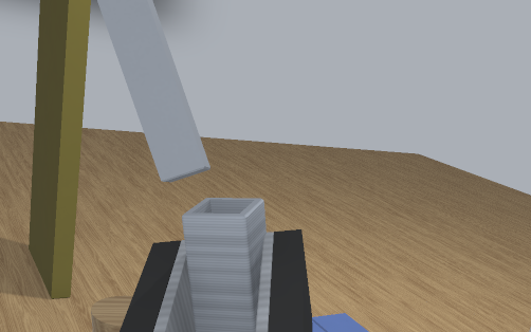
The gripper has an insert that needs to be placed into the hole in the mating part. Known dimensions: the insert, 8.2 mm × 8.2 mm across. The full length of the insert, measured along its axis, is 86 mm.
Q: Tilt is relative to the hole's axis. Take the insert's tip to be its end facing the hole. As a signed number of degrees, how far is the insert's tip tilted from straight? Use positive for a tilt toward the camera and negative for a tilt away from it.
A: +16°

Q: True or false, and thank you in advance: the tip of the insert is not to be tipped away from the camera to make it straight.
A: False

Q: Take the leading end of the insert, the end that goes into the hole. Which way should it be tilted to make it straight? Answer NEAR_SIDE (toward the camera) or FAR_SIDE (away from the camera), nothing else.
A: FAR_SIDE

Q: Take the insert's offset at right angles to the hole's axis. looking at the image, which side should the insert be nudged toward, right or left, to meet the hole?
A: right

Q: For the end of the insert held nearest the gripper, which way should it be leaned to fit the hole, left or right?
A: right

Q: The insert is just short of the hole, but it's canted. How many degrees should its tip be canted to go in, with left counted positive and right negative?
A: +13°
